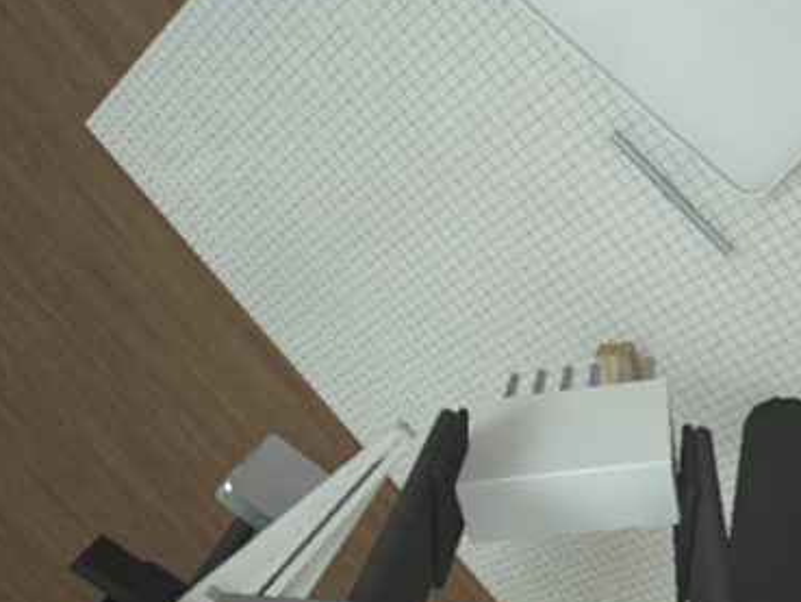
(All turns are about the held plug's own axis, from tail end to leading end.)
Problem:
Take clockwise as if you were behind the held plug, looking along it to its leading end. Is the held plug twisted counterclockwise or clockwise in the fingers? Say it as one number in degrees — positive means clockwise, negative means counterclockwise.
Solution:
-12
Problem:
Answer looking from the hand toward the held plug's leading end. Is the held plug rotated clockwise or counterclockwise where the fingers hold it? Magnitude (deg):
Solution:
counterclockwise, 12°
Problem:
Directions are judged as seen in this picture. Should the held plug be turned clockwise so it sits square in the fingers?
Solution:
yes
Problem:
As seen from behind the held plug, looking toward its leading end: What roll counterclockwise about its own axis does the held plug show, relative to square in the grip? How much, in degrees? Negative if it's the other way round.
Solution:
+12
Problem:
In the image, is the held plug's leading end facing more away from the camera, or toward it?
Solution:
away
